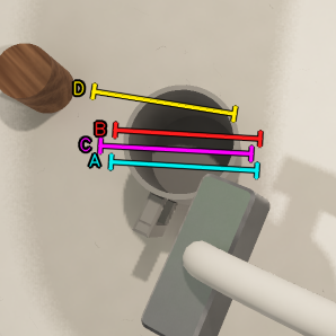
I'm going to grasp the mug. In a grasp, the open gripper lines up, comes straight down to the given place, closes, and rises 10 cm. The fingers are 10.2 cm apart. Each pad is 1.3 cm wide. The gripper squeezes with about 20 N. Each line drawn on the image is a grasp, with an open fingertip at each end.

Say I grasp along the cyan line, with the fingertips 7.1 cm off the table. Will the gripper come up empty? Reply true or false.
false
